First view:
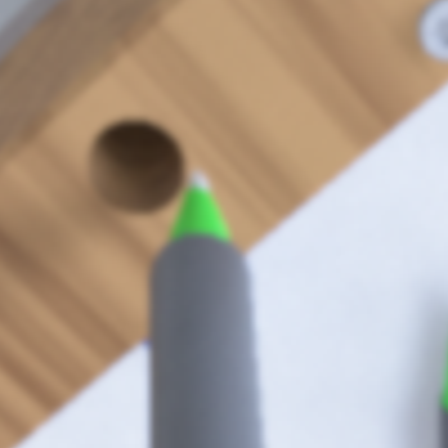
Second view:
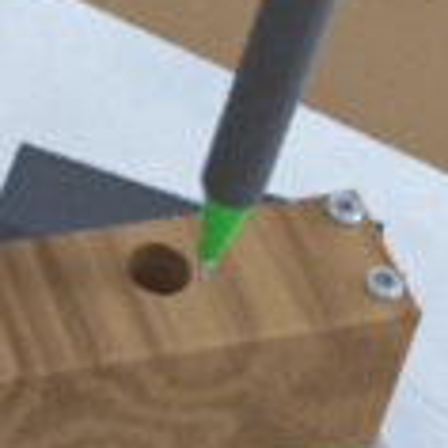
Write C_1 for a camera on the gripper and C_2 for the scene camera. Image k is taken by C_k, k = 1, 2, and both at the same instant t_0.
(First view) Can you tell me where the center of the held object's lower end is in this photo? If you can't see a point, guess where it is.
(196, 175)
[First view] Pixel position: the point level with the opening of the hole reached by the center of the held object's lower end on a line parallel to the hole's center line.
(197, 168)
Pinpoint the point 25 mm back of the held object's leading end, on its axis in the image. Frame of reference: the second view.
(232, 183)
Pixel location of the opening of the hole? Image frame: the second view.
(158, 268)
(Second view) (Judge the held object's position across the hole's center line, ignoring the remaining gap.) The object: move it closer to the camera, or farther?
Farther
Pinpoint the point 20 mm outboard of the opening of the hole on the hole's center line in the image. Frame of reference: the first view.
(127, 247)
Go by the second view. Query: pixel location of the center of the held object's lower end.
(198, 278)
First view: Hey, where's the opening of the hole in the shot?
(136, 167)
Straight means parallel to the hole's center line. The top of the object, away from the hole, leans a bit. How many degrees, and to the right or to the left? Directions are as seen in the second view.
2.4° to the right
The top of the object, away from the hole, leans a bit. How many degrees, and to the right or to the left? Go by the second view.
2.4° to the right
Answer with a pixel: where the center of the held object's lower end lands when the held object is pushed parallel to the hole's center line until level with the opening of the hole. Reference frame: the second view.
(196, 285)
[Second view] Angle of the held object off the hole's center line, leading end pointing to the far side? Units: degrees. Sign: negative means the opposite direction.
1.1
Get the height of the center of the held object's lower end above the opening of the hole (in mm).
2.0
